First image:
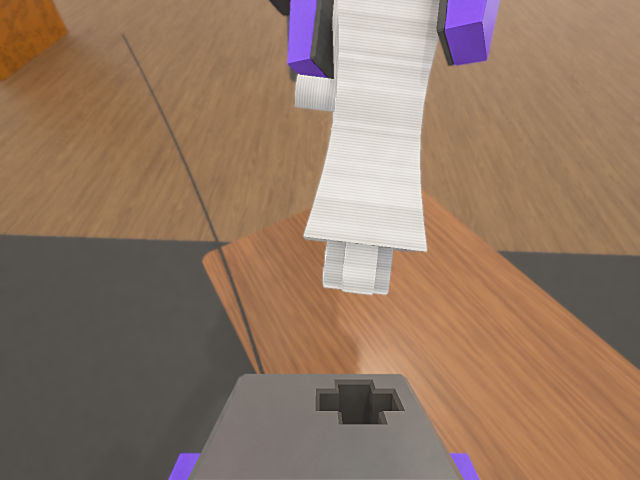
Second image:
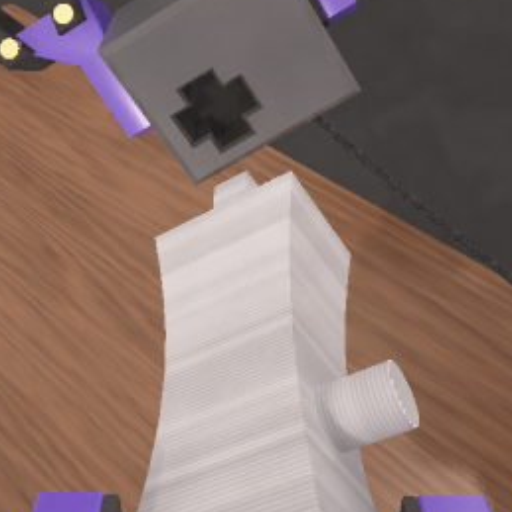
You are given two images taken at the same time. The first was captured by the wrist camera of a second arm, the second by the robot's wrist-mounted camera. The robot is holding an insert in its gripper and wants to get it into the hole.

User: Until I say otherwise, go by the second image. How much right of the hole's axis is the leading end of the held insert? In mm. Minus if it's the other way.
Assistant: 4.8

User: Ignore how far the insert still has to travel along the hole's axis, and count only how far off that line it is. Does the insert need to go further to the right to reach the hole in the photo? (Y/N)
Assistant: N

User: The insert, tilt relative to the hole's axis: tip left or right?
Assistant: Right

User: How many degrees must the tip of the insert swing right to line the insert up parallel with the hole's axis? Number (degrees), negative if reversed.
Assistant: -4

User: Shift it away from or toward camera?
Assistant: Toward

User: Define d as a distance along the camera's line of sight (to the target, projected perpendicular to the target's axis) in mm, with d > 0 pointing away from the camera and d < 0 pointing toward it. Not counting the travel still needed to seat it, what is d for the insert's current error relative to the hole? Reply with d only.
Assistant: 10.5

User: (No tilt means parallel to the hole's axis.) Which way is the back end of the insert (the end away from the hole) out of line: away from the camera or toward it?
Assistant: Away from the camera

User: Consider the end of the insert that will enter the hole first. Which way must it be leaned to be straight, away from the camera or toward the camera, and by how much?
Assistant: Away from the camera, 8°

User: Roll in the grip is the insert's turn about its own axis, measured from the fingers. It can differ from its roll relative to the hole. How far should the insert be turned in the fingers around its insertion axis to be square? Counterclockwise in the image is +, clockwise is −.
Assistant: -31°

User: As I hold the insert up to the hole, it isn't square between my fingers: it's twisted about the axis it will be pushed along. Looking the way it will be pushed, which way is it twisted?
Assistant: Counterclockwise

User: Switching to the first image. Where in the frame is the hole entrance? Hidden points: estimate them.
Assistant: (357, 398)

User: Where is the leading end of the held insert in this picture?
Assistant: (353, 289)

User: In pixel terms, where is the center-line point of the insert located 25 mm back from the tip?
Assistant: (365, 184)

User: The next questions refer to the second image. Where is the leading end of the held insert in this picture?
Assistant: (252, 205)

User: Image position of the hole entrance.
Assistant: (216, 111)

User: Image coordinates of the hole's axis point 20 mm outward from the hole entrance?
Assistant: (219, 156)

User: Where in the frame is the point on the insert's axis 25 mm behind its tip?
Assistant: (254, 313)

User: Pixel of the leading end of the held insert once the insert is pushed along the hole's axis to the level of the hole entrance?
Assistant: (245, 155)

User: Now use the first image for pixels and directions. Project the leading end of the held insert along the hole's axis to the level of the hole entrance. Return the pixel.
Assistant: (353, 373)
